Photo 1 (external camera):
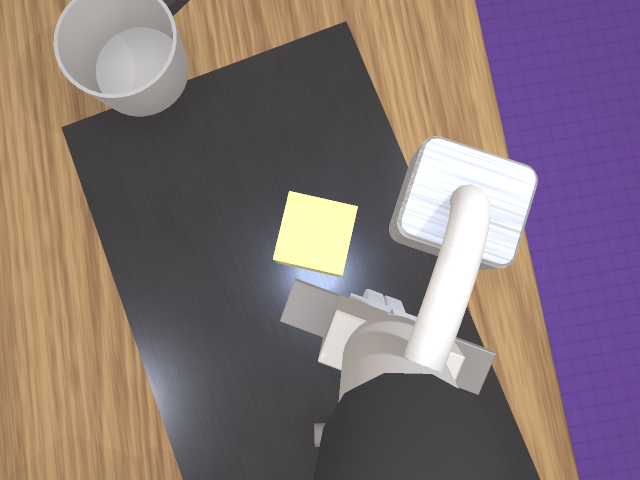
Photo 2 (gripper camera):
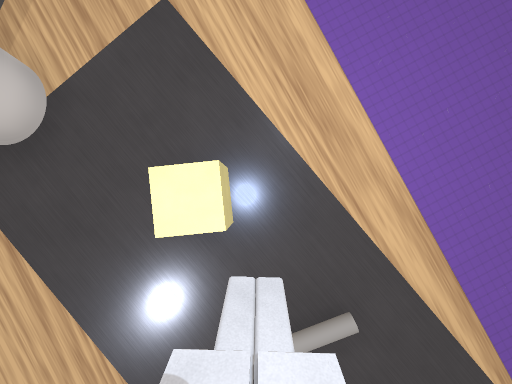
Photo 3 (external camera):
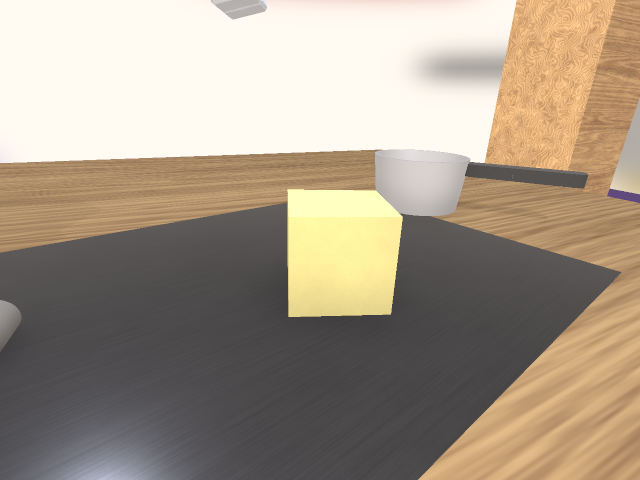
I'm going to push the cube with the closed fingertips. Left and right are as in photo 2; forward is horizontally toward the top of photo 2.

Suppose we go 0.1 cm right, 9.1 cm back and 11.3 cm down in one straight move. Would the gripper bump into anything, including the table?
No
